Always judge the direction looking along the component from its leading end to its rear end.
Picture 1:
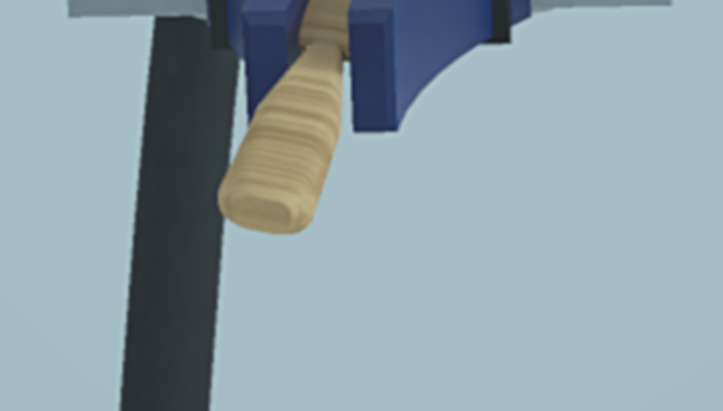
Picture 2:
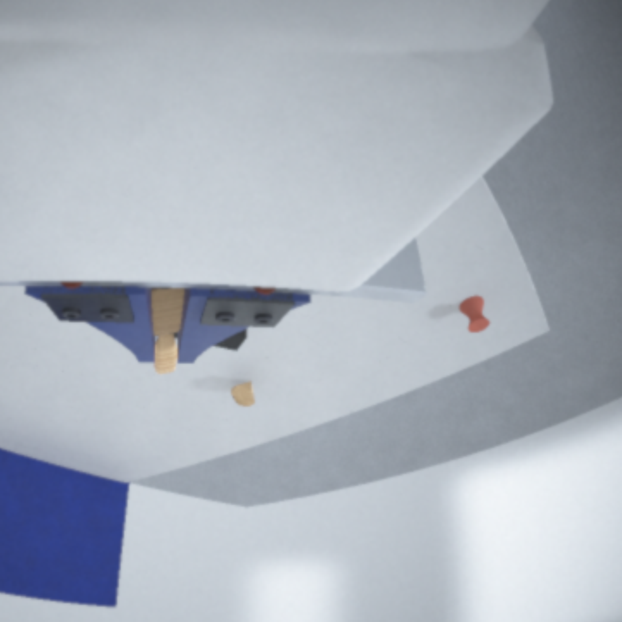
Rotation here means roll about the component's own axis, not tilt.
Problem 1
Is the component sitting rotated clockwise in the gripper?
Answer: yes
